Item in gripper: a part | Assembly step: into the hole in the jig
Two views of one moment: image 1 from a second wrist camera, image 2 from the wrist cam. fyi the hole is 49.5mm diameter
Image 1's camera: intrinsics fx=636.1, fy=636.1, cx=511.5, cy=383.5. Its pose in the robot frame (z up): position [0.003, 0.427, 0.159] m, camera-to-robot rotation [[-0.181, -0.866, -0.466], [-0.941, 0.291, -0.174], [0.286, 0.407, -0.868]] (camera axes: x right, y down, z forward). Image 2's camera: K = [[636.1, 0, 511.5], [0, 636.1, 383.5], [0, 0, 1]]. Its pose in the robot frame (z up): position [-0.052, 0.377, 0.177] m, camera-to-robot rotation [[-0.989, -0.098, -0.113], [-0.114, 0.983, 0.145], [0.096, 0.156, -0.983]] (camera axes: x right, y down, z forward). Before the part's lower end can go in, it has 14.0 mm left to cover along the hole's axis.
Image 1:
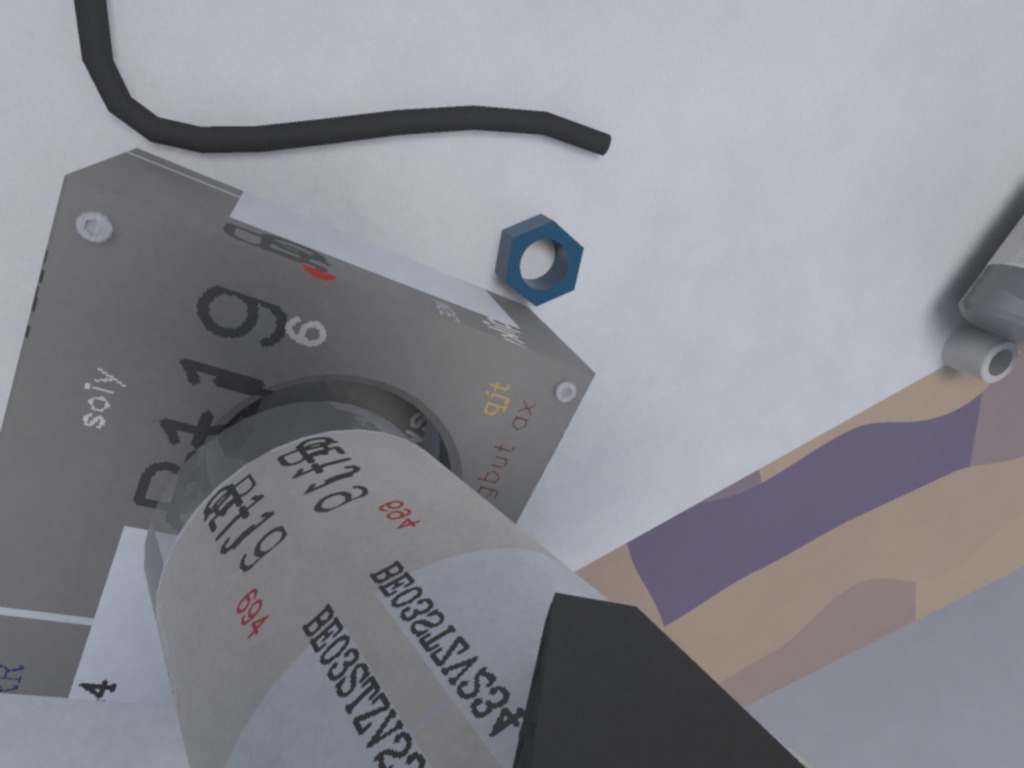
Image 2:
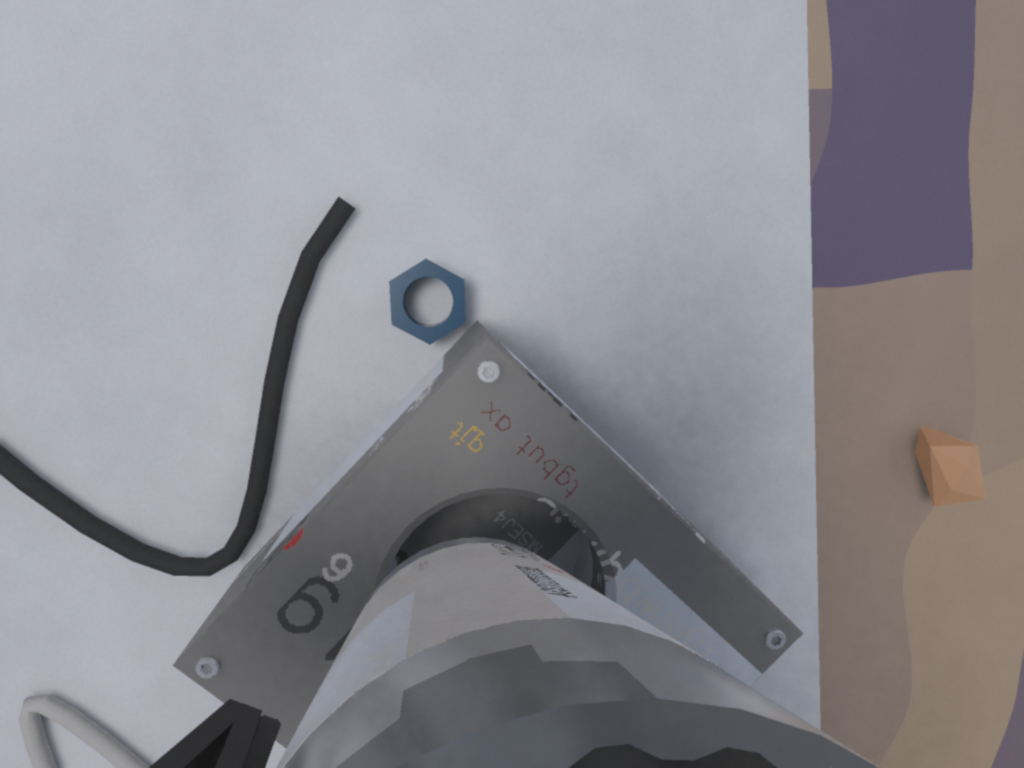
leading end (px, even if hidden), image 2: (473, 661)
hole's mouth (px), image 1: (331, 497)
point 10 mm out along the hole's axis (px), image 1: (334, 527)
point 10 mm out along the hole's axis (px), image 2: (500, 630)
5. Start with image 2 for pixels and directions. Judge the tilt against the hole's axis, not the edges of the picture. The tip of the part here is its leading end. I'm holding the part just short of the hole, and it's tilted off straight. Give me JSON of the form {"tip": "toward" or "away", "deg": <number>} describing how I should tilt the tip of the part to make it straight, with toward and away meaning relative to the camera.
{"tip": "toward", "deg": 18}
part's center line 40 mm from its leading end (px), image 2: (493, 740)
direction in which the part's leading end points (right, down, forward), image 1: [-0.57, -0.30, 0.77]
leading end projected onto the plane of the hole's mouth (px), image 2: (470, 624)
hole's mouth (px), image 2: (497, 605)
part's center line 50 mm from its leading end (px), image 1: (433, 730)
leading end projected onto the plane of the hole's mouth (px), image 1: (299, 483)
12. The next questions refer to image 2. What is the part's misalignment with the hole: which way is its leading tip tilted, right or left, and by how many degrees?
Left, 4 degrees
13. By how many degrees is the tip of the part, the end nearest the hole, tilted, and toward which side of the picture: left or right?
4° to the left
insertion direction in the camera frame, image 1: [-0.29, -0.41, 0.87]
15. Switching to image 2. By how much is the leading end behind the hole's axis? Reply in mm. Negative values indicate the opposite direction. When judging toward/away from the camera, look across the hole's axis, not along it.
+3.5
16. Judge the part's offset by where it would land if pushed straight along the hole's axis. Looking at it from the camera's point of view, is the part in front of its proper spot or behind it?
behind
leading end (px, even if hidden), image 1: (299, 527)
